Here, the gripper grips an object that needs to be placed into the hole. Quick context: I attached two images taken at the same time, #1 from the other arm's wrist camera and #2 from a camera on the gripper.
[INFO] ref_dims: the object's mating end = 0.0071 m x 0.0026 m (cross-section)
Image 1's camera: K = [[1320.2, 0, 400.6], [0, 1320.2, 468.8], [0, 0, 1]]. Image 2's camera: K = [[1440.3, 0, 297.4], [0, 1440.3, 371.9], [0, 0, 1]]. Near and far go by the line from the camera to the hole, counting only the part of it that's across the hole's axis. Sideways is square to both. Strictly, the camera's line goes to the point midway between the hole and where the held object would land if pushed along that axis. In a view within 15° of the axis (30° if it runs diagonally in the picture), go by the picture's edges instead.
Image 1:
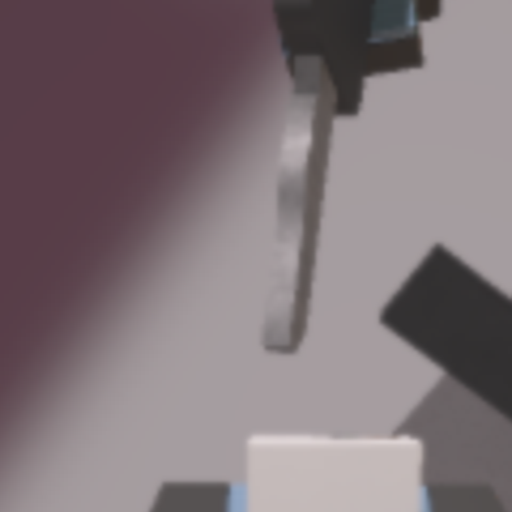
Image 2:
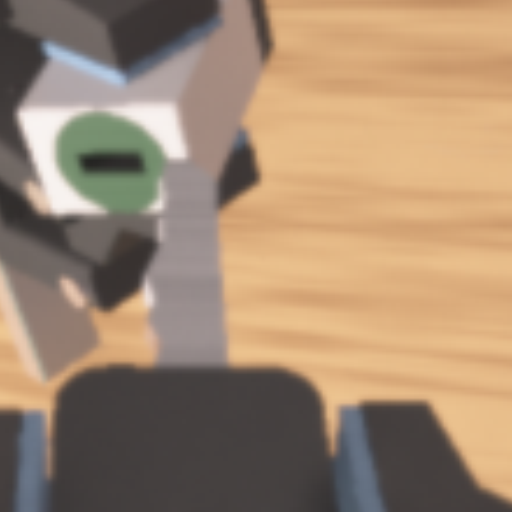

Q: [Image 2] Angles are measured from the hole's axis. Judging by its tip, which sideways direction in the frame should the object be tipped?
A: Right
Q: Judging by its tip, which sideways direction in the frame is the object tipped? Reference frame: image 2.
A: Left
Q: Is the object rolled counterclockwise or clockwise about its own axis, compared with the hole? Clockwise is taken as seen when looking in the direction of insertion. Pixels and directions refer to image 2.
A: Clockwise
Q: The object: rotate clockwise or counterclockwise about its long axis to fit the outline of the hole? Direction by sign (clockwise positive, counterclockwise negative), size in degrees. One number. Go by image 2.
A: -17
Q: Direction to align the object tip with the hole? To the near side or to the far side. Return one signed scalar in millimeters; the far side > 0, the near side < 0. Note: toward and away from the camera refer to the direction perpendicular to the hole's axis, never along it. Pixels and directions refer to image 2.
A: 9.7
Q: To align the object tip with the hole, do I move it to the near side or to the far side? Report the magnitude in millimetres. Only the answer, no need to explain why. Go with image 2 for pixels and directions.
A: 9.7 mm to the far side
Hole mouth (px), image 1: (330, 437)
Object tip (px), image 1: (278, 349)
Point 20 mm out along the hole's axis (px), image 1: (331, 195)
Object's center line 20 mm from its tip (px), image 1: (305, 150)
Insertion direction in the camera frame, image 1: [-0.01, 1.00, 0.04]
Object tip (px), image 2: (176, 168)
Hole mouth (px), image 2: (111, 162)
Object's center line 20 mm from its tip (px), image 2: (184, 311)
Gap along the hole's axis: 7.8 mm
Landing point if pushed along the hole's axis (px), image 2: (197, 125)
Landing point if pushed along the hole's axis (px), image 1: (278, 435)
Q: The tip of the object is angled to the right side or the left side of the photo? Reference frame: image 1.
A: It is angled to the left side.
